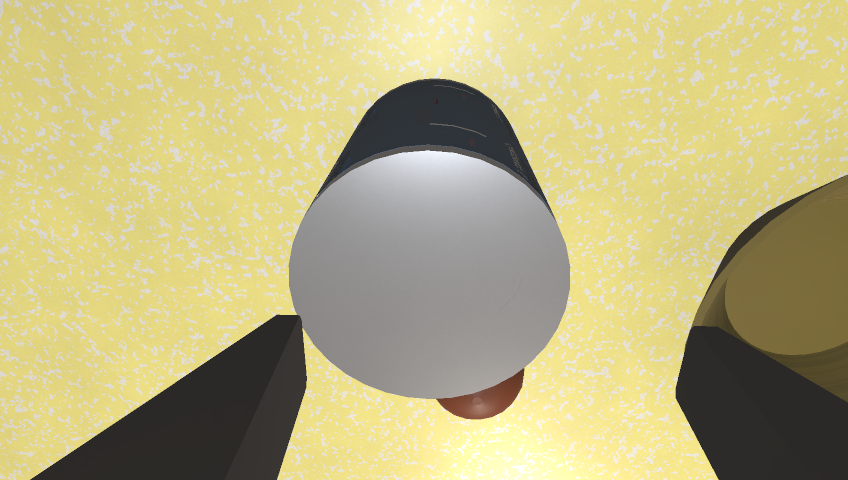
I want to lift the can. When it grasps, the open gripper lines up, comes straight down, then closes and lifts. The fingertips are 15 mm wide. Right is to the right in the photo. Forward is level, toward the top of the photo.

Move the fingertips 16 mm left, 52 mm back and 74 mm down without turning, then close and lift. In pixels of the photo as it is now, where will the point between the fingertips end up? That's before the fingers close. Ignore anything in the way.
(419, 350)

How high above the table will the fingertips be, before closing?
86 mm

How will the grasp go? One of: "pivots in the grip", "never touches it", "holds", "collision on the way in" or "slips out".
slips out
